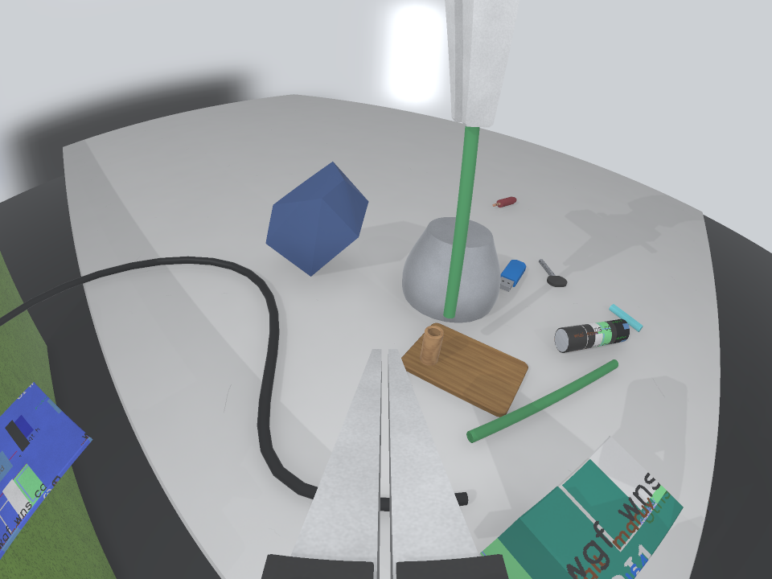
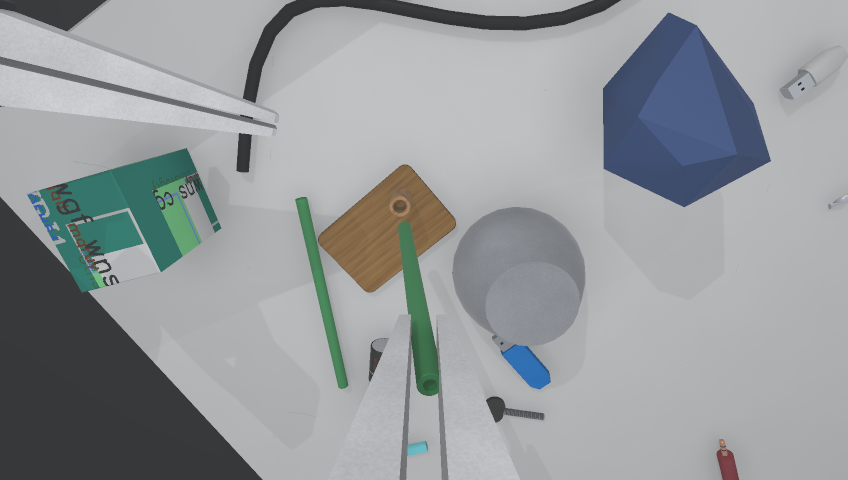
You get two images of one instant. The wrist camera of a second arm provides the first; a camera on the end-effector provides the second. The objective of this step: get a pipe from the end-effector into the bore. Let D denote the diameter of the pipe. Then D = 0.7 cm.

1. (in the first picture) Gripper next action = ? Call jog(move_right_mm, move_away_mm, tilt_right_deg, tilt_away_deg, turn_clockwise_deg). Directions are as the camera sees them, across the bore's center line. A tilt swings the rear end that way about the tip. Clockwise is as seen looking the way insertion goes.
jog(-6.5, -7.0, 3, -5, 0)
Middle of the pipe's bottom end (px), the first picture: [449, 315]
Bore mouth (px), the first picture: [434, 331]
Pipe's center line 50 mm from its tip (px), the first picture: [460, 235]
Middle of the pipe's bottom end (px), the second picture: [404, 227]
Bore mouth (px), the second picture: [399, 206]
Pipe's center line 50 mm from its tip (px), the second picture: [410, 263]
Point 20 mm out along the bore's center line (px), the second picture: [397, 217]
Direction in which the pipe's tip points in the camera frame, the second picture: [-0.09, -0.33, 0.94]
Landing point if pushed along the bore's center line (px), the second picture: [405, 223]
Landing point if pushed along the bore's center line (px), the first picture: [446, 326]
